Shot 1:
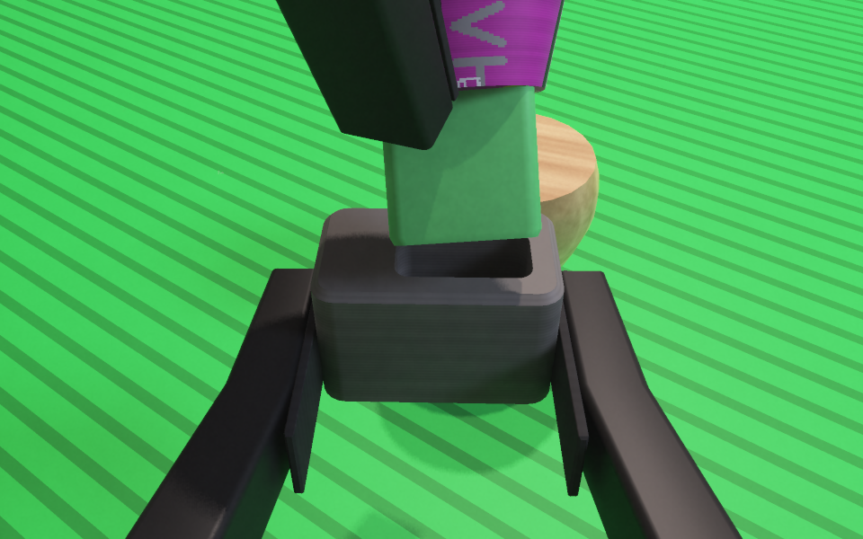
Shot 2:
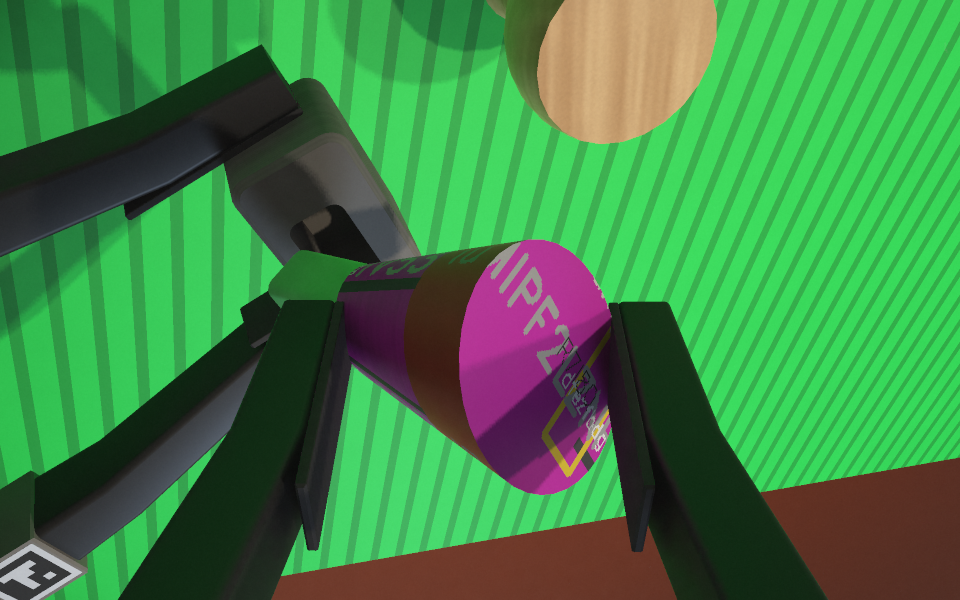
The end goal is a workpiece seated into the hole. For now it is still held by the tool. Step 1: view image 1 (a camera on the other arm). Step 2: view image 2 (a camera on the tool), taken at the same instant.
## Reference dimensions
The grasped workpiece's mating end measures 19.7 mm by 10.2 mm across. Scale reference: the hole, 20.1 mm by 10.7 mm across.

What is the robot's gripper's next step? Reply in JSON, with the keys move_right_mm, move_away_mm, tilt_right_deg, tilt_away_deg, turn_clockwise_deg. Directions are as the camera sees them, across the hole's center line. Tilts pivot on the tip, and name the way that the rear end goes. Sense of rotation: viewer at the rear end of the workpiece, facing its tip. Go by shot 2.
{"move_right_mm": 7.3, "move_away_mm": -2.0, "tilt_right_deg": -32, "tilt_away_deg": 15, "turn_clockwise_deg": -1}
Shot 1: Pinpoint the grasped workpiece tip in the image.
(465, 239)
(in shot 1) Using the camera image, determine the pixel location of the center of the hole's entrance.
(463, 253)
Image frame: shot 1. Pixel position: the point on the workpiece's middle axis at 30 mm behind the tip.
(451, 7)
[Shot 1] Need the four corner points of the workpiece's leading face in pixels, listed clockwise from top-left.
(392, 246), (399, 241), (533, 232), (539, 237)
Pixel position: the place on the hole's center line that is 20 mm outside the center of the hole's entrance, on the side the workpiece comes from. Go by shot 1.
(467, 135)
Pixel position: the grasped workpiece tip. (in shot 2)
(312, 304)
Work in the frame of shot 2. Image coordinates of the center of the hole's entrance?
(339, 253)
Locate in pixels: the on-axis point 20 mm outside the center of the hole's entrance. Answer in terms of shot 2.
(365, 323)
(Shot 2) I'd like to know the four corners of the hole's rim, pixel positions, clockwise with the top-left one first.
(284, 230), (338, 199), (389, 274), (340, 302)
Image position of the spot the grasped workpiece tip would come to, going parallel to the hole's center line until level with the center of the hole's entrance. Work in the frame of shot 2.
(303, 274)
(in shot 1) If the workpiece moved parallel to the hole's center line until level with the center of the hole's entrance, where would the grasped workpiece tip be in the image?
(464, 288)
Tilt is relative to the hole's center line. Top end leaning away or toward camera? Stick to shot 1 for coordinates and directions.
away
